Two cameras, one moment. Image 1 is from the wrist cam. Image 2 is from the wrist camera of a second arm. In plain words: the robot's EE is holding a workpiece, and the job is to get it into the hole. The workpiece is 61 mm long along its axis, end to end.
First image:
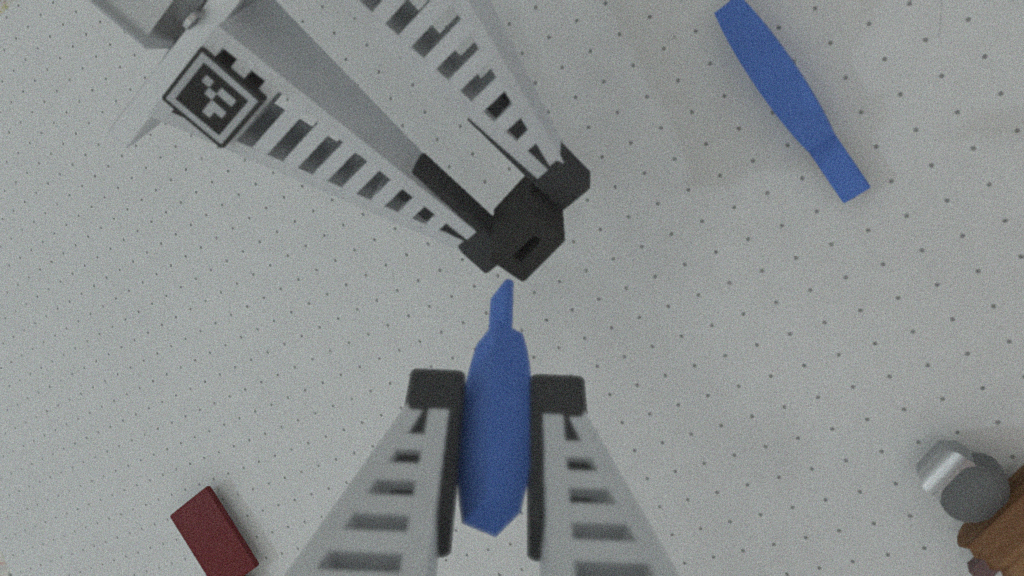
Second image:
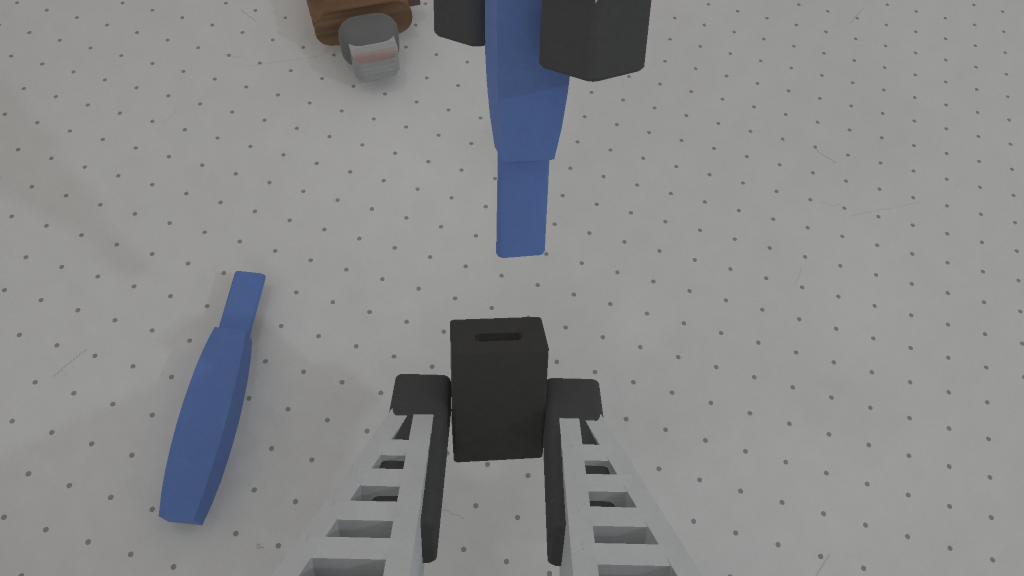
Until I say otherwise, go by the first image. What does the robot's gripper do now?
Twist the workpiece 6 degrees clockwise, as seen from its back end. Move the workpiece 5.6 mm right and 0.8 mm away from the camera. Then slide it straight in.
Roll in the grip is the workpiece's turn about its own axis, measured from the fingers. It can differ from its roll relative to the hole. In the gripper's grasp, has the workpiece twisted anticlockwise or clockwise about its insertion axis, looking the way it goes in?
Clockwise
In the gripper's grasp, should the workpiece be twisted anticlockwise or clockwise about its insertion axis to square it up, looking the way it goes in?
Anticlockwise
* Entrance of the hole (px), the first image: (527, 249)
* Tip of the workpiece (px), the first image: (502, 291)
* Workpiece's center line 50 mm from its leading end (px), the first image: (493, 464)
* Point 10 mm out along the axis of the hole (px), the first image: (527, 272)
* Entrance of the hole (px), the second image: (498, 335)
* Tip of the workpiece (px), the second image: (520, 253)
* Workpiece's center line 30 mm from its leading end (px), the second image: (527, 61)
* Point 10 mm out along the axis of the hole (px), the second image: (499, 285)
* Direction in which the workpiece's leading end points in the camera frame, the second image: [-0.03, 0.87, 0.50]
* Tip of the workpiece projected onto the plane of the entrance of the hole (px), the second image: (517, 350)
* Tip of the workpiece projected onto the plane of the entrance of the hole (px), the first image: (504, 246)
